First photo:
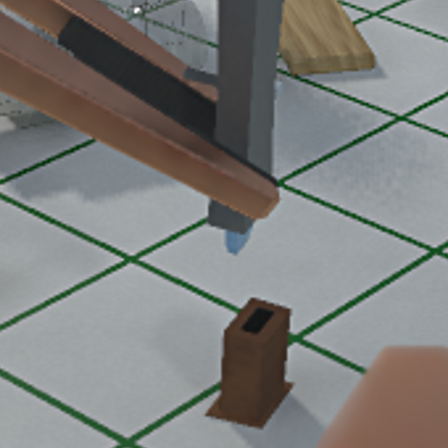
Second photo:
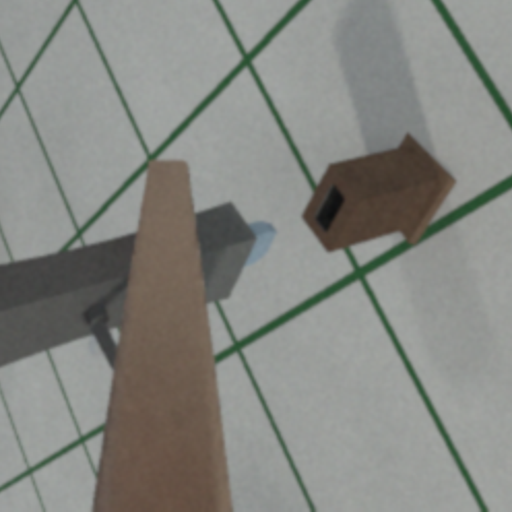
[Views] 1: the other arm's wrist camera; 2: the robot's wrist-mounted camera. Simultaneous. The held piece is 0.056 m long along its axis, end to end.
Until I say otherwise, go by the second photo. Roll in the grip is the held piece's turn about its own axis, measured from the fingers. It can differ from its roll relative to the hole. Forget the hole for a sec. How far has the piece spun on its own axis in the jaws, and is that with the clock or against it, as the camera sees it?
27 degrees with the clock
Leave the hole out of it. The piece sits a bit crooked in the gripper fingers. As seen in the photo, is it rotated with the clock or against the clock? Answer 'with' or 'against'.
with
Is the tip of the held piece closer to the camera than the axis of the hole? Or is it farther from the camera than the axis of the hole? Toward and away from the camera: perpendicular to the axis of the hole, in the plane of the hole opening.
Closer
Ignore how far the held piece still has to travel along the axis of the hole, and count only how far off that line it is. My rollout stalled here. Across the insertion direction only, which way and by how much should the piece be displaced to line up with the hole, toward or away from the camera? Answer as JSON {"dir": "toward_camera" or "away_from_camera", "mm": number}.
{"dir": "away_from_camera", "mm": 3}
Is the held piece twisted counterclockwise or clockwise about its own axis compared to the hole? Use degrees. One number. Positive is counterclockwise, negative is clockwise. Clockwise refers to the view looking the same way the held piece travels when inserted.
1
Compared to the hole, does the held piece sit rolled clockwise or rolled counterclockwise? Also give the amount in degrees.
Counterclockwise, 1°
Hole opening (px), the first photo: (257, 320)
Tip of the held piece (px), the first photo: (238, 247)
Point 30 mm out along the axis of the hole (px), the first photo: (271, 133)
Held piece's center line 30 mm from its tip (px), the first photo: (249, 47)
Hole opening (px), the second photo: (329, 208)
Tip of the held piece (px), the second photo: (269, 239)
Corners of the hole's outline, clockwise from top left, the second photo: (333, 183), (345, 198), (325, 233), (314, 217)
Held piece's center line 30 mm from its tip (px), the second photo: (26, 308)
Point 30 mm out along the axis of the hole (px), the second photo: (118, 265)
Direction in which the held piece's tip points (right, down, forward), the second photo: [0.82, -0.10, 0.56]
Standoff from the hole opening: 12 mm
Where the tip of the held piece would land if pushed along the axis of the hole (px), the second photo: (348, 216)
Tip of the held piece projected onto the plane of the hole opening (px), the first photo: (233, 321)
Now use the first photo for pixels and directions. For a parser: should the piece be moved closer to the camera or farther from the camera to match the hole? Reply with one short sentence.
It should be moved farther from the camera.
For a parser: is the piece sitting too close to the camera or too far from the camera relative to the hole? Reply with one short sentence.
It is too close to the camera.
